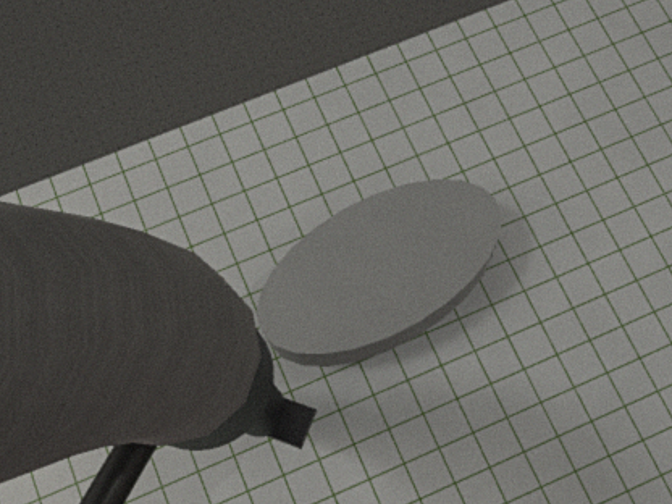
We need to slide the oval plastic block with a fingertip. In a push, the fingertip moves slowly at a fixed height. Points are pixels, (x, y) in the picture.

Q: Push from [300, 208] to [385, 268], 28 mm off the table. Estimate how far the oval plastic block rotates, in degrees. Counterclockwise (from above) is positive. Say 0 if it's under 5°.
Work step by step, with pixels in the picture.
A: In the picture, it goes mostly right.
The center of mass is at [381, 273]. Projected to the push's height, it's at [381, 266].
The push's line passes through the center of mass.
Pushing right, through the center of mass, slides it with almost no turn.
Answer: 0
